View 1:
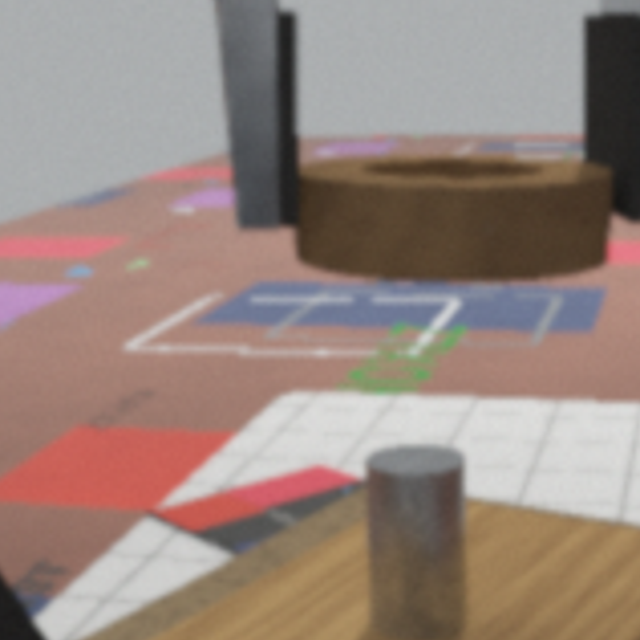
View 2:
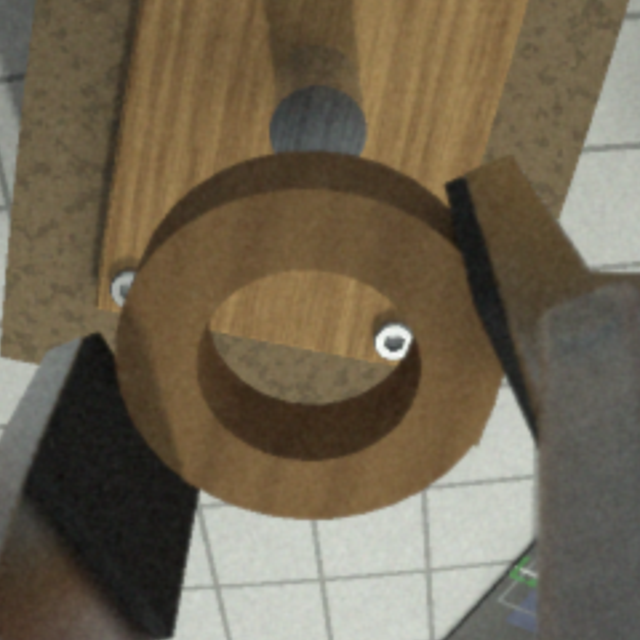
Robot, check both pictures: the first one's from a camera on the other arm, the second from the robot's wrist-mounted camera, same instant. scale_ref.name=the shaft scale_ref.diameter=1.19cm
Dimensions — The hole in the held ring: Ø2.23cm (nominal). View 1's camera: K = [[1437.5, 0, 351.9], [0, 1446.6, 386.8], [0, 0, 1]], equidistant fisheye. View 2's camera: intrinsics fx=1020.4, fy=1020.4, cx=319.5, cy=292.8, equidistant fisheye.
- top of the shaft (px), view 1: x=415, y=458
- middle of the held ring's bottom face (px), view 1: x=452, y=255
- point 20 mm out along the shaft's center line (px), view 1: x=412, y=289
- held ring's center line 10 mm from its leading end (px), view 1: x=452, y=173
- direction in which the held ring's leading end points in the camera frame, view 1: [0.01, 0.97, 0.25]
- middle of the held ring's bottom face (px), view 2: x=311, y=318
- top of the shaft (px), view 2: x=318, y=132
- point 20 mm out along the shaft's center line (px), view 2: x=318, y=193
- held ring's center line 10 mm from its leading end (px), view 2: x=308, y=367
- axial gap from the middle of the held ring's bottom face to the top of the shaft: 21.7 mm
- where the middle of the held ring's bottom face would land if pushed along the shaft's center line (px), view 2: x=311, y=235
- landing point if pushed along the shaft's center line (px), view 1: x=454, y=427
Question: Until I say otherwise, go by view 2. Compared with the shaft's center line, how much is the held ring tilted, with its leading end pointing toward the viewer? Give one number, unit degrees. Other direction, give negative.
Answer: 1
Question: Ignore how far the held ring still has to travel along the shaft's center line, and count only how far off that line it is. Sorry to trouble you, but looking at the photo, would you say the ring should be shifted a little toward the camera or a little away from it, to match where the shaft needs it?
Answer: toward
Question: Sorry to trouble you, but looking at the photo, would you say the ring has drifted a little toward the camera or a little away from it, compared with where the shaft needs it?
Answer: away
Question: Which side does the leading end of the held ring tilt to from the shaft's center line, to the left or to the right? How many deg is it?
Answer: right, 1 degree
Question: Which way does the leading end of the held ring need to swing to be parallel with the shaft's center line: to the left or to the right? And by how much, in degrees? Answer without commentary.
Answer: left, 1 degree
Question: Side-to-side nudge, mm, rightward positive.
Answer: 0.7 mm
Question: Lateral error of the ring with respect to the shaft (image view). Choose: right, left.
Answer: Left
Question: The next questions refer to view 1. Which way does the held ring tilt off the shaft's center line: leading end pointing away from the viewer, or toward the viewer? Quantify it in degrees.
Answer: 0 degrees
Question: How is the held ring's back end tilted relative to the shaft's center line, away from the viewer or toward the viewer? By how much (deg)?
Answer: 0 degrees
